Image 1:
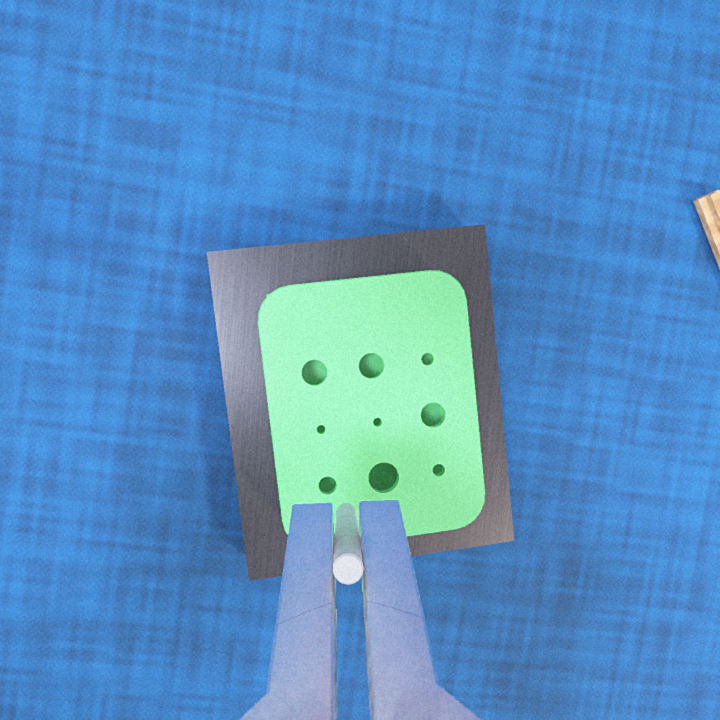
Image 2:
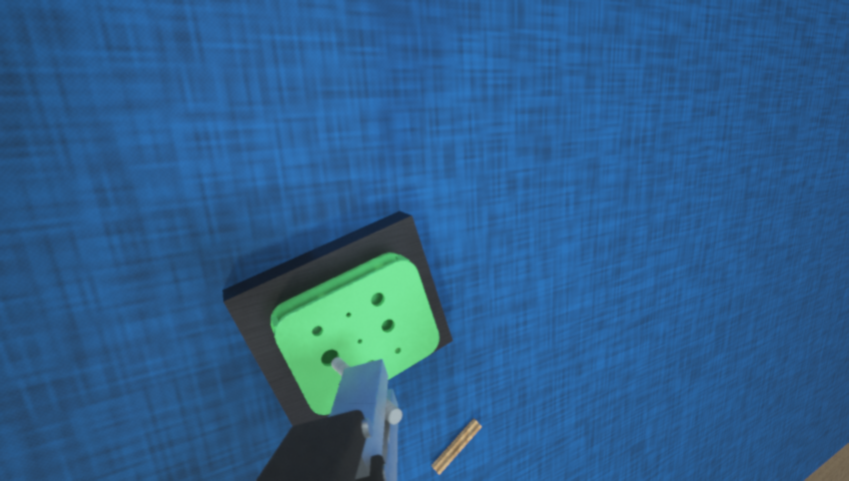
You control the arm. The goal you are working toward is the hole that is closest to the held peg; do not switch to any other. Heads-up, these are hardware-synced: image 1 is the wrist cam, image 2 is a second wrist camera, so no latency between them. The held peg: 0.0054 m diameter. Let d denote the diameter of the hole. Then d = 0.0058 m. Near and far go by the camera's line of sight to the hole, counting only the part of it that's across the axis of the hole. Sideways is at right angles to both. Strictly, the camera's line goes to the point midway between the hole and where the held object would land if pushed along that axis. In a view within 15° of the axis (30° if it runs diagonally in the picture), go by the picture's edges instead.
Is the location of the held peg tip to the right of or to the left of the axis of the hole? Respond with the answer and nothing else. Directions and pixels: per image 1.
Right
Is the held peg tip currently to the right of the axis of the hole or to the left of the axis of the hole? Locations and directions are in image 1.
Right
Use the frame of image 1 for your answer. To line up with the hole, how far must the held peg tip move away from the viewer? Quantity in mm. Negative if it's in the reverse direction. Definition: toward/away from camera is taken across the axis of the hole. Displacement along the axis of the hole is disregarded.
+0.2
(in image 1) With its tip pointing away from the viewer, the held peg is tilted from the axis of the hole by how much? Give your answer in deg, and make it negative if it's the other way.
+9
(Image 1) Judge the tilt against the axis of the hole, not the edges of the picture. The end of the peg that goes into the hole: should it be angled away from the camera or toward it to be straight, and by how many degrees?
Toward the camera, 9°
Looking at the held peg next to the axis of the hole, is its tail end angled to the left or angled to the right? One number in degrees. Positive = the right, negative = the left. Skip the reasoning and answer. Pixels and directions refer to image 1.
-3
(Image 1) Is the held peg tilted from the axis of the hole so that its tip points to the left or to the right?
Right
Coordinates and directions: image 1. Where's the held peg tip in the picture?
(346, 512)
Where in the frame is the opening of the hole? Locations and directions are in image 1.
(327, 485)
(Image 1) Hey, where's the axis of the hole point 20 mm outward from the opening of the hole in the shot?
(332, 504)
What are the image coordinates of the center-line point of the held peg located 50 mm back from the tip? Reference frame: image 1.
(347, 560)
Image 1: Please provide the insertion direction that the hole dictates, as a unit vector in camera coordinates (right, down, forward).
[-0.11, -0.07, 0.99]
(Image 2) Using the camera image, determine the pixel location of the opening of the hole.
(317, 331)
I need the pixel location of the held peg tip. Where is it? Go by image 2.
(336, 362)
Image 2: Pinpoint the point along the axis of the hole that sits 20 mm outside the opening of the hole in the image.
(327, 347)
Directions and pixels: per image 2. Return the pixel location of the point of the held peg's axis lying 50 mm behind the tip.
(387, 409)
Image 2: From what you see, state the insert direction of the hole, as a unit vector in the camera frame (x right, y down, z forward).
[-0.45, -0.21, 0.87]
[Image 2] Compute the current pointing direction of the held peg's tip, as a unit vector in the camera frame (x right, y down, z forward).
[-0.54, -0.08, 0.84]
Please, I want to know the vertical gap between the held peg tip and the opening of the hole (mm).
31.4 mm
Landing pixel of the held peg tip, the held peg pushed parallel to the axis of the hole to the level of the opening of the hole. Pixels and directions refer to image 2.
(320, 334)
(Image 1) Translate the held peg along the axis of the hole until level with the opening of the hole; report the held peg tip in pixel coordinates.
(336, 482)
